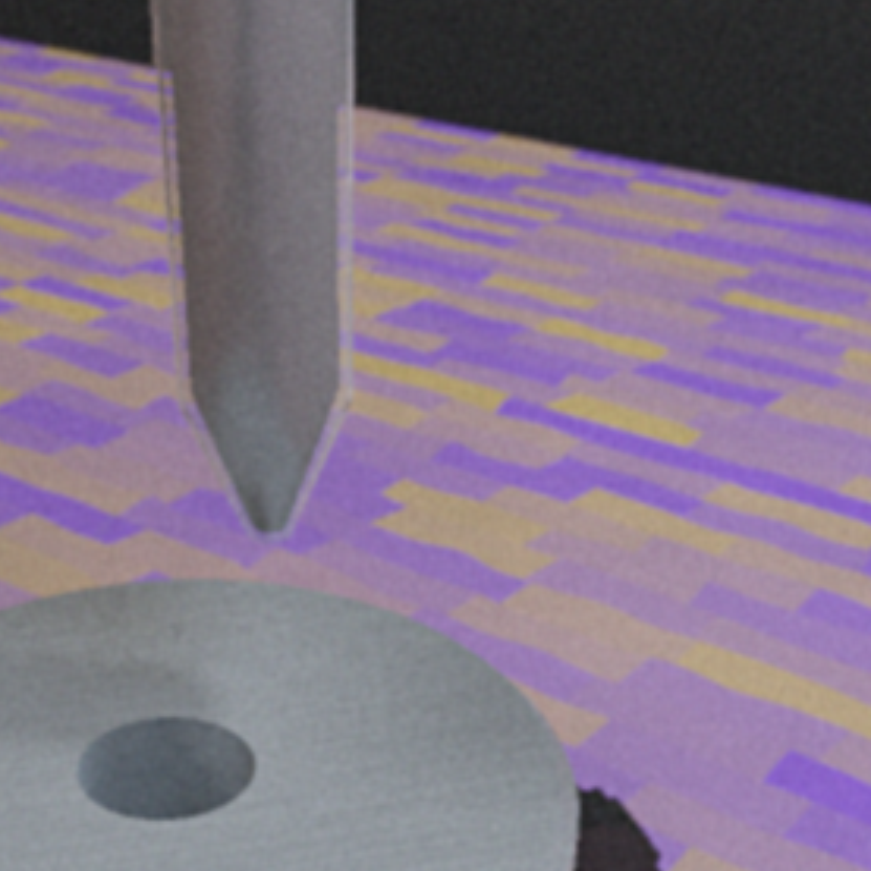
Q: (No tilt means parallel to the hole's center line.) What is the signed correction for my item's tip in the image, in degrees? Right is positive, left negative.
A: -2°
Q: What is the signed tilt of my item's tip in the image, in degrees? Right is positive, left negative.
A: 2°
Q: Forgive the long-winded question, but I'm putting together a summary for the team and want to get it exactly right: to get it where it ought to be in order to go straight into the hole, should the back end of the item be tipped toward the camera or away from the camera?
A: Away
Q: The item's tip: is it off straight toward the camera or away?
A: Away, by 3°.
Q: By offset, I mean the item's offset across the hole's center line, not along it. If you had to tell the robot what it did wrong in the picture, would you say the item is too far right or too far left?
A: I'd say it's too far right.
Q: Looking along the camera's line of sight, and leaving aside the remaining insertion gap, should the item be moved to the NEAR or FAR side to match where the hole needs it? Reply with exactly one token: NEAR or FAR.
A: NEAR
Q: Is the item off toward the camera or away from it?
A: away
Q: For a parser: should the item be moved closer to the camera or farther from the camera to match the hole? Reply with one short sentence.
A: It should be moved closer to the camera.
